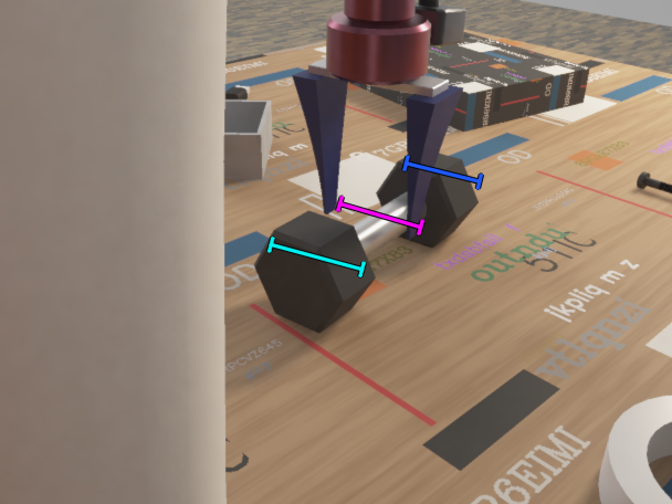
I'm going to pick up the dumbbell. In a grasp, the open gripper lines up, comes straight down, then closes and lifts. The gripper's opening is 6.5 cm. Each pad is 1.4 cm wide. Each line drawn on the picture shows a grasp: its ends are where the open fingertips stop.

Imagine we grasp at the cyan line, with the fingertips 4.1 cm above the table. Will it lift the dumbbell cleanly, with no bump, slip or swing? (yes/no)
no
